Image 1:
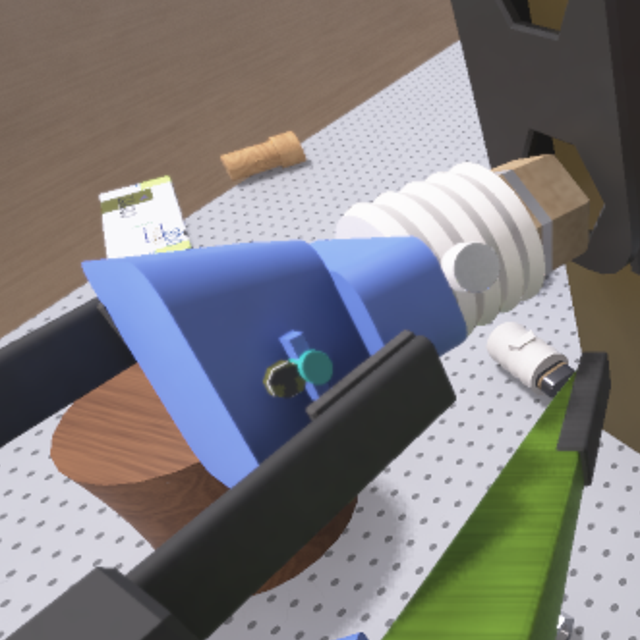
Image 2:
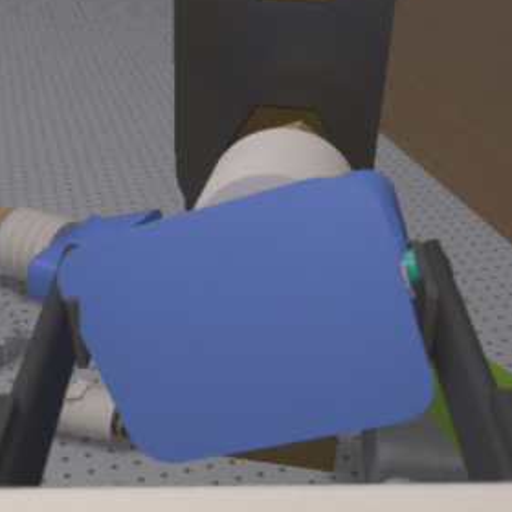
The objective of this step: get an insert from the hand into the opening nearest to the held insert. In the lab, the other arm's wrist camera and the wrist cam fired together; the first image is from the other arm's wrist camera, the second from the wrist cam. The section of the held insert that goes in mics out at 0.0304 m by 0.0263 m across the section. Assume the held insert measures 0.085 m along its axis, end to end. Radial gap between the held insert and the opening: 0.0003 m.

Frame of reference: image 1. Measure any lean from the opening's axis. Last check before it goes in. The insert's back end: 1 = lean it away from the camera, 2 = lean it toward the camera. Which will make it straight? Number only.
1
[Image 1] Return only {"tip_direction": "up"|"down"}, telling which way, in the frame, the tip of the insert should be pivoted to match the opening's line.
{"tip_direction": "up"}
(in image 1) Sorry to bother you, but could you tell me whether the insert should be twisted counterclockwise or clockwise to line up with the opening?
Clockwise
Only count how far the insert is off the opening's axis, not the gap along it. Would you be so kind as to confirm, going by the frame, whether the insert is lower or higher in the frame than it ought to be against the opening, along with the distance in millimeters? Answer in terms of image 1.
Lower, 3.2 mm
